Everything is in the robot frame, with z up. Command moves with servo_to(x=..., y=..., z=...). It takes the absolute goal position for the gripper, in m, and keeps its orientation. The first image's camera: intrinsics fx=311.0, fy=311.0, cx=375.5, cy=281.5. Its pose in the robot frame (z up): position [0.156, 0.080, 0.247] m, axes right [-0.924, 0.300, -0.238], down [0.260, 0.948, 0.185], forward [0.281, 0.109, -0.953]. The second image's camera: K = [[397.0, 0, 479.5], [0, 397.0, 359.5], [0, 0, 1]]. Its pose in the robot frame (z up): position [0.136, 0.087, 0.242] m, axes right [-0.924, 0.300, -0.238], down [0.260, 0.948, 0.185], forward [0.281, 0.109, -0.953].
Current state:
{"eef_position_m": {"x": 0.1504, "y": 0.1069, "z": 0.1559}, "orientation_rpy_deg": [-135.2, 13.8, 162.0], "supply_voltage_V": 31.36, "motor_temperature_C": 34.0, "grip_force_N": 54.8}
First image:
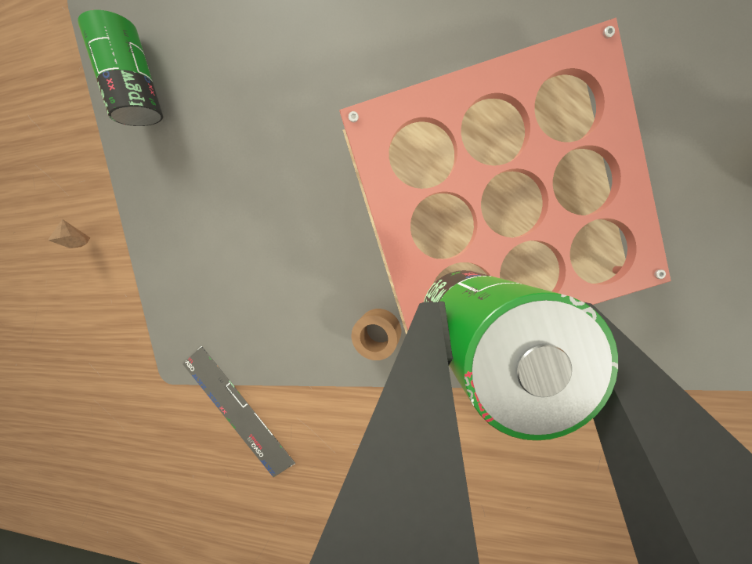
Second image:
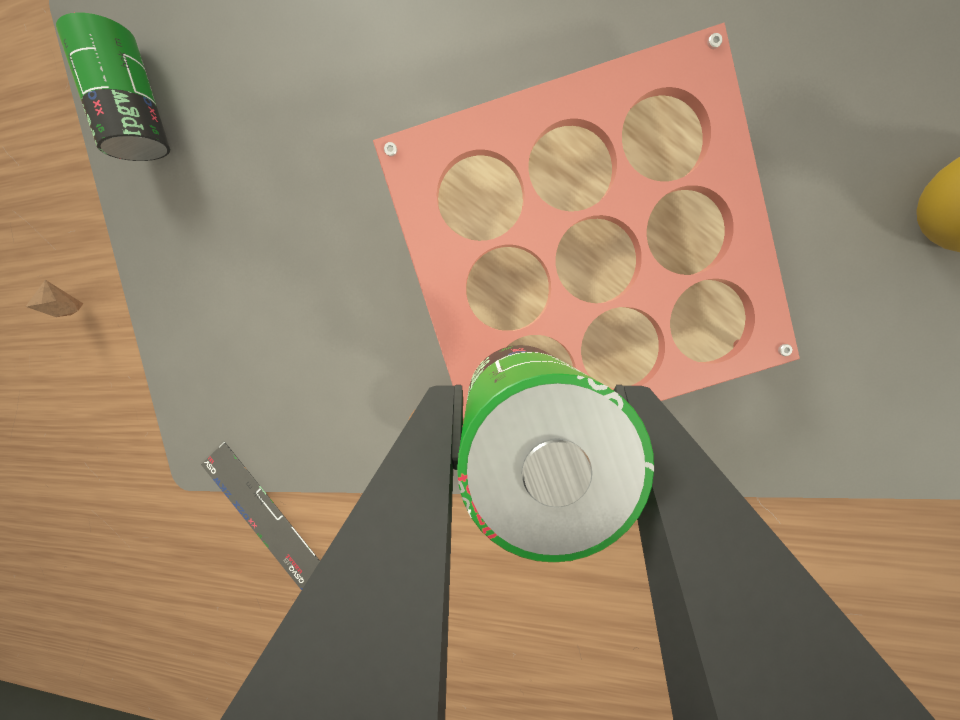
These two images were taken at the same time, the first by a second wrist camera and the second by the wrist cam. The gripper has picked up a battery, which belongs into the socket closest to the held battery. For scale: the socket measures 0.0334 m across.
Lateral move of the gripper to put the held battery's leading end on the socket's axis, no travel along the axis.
servo_to(x=0.1413, y=0.1084, z=0.1536)
